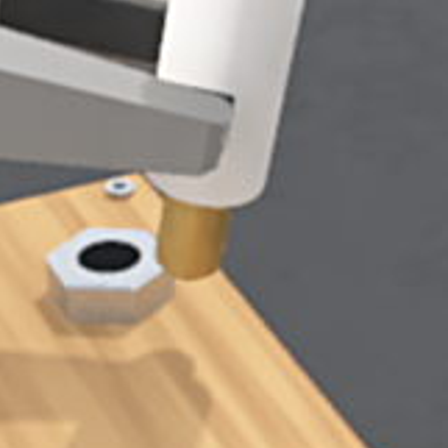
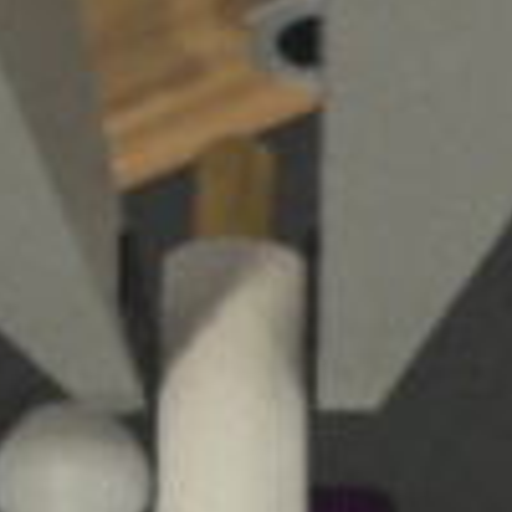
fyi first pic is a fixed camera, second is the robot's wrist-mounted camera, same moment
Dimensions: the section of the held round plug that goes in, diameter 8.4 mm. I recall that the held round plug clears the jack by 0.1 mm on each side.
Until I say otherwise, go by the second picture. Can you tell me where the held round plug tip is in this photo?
x=236, y=148
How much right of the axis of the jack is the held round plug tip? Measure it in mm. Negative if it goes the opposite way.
-8.5
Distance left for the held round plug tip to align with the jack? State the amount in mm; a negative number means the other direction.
-8.5
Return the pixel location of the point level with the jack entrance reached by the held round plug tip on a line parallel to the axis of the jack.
x=236, y=115
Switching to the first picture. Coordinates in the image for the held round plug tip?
x=185, y=267
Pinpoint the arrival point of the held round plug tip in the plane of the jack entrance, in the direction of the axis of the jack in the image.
x=186, y=299
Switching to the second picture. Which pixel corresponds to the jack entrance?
x=316, y=43
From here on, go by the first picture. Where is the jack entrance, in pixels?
x=109, y=257
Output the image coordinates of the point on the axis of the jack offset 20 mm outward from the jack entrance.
x=100, y=119
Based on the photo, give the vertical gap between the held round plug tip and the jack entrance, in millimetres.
4.7 mm
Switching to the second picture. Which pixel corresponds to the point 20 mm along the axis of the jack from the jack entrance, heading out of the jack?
x=320, y=195
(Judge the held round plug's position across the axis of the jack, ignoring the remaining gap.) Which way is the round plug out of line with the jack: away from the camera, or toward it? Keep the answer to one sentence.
It is out of line away from the camera.
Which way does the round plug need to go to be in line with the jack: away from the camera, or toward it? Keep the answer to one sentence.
It needs to go toward the camera.
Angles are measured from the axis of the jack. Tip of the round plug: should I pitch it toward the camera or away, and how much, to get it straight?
Away, 11°
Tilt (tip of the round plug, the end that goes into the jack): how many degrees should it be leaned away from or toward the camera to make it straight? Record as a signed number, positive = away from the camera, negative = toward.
11°
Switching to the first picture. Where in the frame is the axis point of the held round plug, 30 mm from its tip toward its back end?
x=226, y=56
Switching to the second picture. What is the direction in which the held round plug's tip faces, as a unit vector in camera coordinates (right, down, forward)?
[0.00, -0.99, 0.16]
